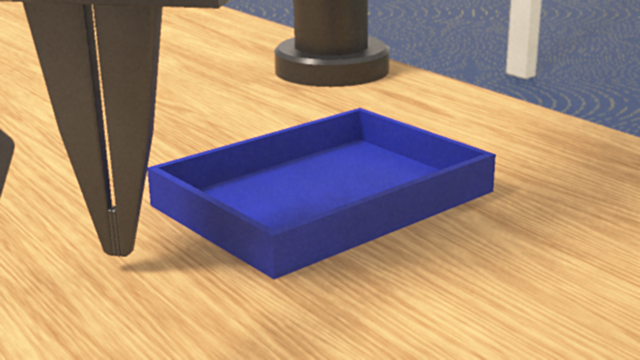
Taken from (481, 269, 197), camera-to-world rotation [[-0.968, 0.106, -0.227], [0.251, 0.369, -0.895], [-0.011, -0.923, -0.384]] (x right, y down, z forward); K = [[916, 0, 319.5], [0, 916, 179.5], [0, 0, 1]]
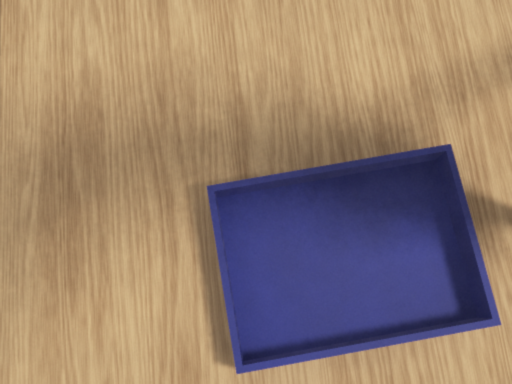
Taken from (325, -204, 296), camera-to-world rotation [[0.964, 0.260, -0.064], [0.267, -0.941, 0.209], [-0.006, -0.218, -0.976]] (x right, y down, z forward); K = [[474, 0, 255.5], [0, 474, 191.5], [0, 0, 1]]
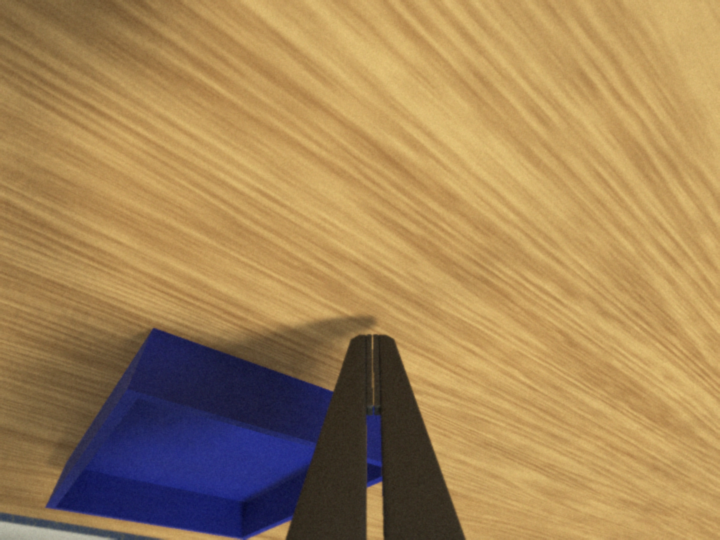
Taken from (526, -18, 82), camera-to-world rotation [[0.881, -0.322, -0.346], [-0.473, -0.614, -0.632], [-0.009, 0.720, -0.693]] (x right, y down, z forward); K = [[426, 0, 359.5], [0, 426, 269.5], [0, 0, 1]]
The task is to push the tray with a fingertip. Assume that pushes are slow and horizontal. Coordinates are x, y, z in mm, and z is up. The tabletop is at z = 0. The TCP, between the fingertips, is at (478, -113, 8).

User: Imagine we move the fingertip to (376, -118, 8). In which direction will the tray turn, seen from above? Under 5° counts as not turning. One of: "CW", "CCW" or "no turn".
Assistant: CCW
